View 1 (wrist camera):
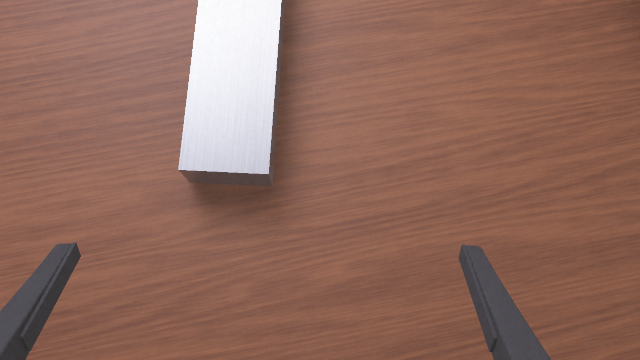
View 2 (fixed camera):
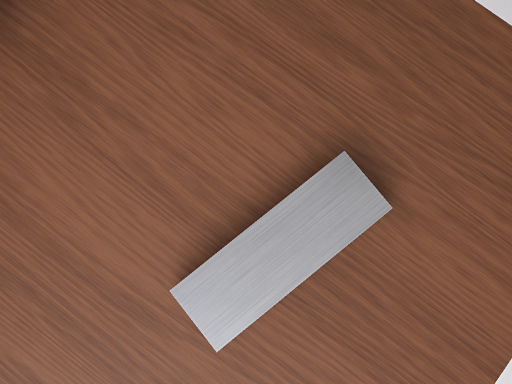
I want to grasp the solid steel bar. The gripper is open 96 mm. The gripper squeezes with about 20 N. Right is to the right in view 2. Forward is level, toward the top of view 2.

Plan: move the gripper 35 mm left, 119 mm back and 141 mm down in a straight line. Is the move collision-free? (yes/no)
no
